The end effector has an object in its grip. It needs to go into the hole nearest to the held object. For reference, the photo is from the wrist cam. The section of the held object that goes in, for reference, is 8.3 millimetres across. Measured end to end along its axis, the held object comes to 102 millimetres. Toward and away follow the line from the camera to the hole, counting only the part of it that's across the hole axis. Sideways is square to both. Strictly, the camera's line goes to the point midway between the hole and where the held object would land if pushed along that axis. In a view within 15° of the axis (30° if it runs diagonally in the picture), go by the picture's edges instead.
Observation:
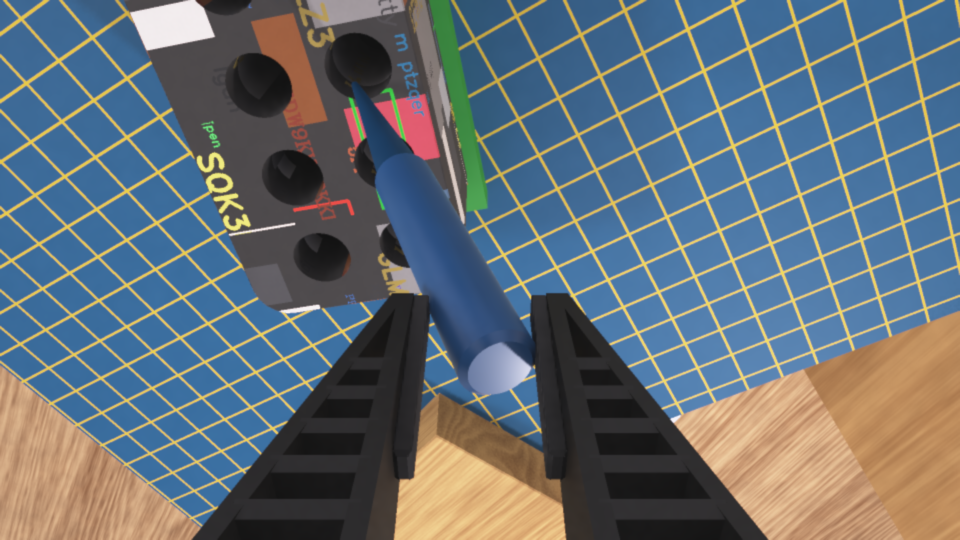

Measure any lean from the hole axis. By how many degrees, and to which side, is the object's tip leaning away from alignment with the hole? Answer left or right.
16.5 degrees, left
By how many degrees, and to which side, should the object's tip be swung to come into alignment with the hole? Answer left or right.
16.5 degrees, right
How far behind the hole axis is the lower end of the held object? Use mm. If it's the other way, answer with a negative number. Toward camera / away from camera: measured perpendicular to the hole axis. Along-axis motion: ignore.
4
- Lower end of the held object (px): (354, 84)
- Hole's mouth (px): (358, 67)
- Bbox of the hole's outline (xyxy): [324, 32, 391, 99]
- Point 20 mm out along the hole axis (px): (344, 95)
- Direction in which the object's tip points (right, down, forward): [-0.31, -0.54, 0.78]
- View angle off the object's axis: 20.8°
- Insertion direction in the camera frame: [0.00, -0.54, 0.84]
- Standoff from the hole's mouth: 0 mm
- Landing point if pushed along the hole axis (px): (355, 84)
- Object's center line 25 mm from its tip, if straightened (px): (336, 123)
